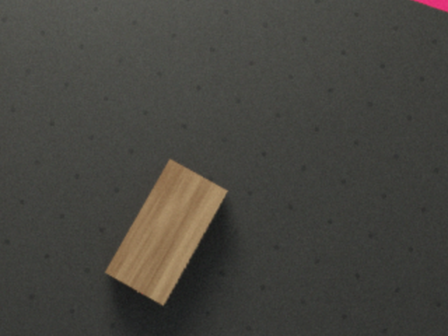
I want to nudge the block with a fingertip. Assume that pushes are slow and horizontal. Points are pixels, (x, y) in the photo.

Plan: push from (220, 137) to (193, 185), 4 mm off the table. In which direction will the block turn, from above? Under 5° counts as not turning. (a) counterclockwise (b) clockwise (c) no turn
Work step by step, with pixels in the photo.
In the photo, it goes mostly down.
The center of mass is at (166, 233).
The push's line passes through the center of mass.
Pushing down, through the center of mass, slides it with almost no turn.
Answer: c
